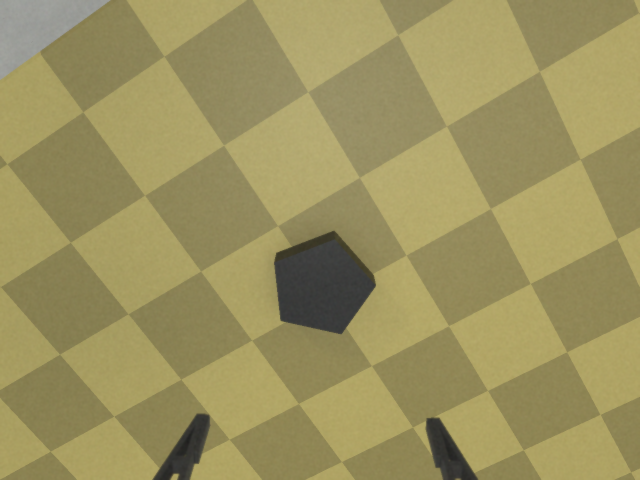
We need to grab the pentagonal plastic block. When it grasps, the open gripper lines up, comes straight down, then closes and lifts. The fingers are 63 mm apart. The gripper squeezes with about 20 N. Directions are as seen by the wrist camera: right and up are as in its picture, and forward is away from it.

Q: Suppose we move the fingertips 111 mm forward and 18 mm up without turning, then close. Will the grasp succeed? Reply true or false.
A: true

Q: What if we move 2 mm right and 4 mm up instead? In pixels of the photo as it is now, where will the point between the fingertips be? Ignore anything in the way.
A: (326, 406)

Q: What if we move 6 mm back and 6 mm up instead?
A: (317, 408)
